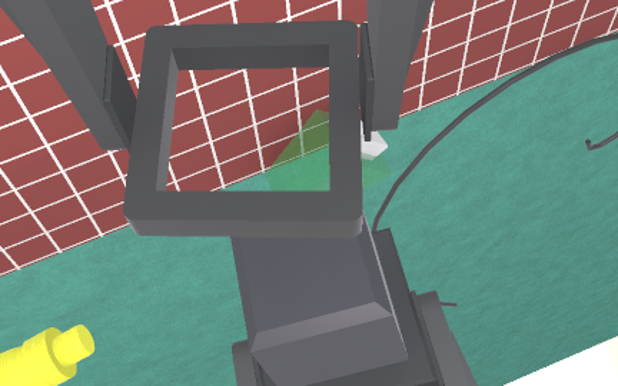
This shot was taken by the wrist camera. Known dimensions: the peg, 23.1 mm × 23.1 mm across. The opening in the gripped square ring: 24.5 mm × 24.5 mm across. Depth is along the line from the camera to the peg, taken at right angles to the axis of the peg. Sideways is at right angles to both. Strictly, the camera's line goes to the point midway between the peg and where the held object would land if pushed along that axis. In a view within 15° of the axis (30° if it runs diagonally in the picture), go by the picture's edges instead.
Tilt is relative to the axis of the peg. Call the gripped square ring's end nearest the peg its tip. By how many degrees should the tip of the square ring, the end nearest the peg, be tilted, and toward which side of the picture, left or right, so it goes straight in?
7° to the right
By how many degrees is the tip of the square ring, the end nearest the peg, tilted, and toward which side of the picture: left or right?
7° to the left
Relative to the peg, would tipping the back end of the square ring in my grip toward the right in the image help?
No
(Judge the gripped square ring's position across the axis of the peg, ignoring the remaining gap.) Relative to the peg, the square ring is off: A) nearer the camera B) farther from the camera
B
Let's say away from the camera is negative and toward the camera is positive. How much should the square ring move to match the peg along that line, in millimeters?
+13.0 mm
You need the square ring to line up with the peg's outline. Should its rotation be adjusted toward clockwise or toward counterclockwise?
It should be adjusted toward counterclockwise.
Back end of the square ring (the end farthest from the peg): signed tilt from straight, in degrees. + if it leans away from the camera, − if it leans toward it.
-9°
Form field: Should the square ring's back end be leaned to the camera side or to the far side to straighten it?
The back end should be leaned 9° to the far side.
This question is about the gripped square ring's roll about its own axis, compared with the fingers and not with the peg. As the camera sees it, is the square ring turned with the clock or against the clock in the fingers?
with
